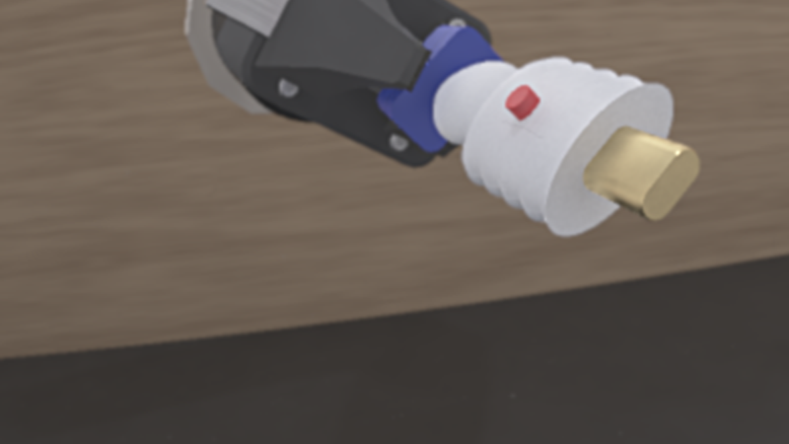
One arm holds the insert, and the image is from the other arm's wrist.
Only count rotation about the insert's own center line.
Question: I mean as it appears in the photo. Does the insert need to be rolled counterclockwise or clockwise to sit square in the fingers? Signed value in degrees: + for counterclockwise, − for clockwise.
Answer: 16
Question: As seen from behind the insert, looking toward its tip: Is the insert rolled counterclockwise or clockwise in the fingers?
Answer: Counterclockwise
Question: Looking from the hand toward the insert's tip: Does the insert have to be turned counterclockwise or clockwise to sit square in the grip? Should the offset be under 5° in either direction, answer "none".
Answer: Clockwise
